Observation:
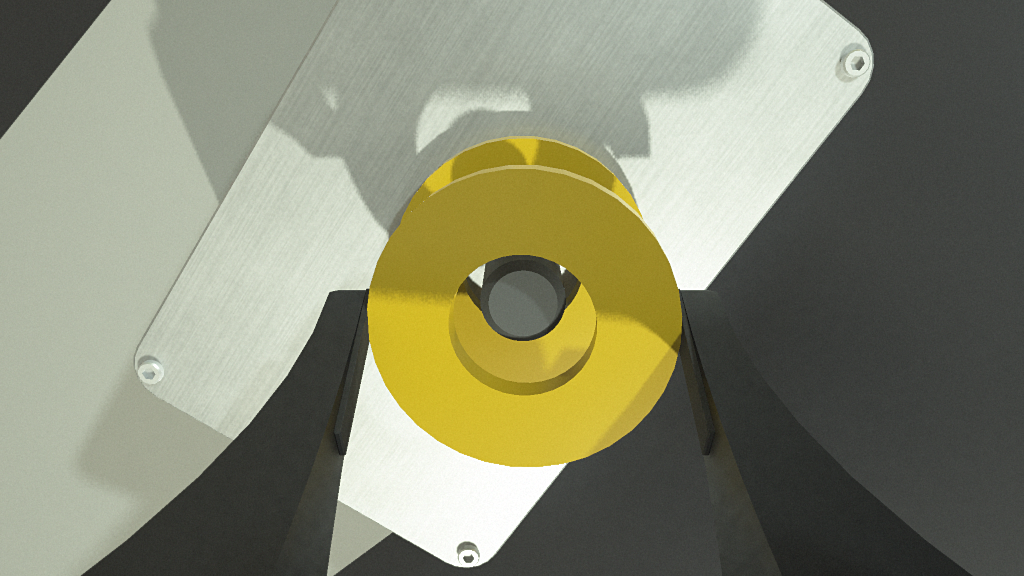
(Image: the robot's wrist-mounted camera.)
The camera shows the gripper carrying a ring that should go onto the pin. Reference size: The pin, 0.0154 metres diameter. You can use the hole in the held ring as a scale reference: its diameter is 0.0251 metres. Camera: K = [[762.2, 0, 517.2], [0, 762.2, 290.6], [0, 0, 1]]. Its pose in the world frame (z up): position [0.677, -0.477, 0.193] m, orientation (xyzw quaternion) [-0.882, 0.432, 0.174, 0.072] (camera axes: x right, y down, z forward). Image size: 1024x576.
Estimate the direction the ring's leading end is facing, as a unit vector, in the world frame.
[0.03, 0.39, -0.92]

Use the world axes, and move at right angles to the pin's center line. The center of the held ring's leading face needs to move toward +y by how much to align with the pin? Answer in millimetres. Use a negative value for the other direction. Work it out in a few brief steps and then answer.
Move to the right ≈ -0.2 mm, along [0.59, -0.72, -0.36]
Move away from the viewer ≈ -1.7 mm, along [-0.81, -0.52, -0.26]
y: -0.2 × -0.72 + -1.7 × -0.52 = 1.0 mm
Final answer: 1.0

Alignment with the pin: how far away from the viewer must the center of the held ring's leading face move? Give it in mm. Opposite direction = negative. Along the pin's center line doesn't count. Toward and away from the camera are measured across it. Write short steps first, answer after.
Leading end at (524, 316), pin at (523, 303)
Gap along the axis ≈ 2.1 mm
Pushed straight on, it lands at (524, 312)
Its miss has a component of 8.9 px away from the viewer
Scale that way ≈ 5.34 px/mm
Offset = 8.9 / 5.34 = 1.7 mm
Final answer: -1.7

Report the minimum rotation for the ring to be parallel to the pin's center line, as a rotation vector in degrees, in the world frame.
[4, 2, 1]

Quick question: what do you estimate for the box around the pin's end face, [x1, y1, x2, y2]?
[488, 270, 557, 336]

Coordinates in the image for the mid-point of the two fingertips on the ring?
(523, 299)

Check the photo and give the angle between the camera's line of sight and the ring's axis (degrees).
19 deg

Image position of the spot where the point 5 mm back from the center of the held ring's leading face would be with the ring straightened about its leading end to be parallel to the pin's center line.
(524, 326)
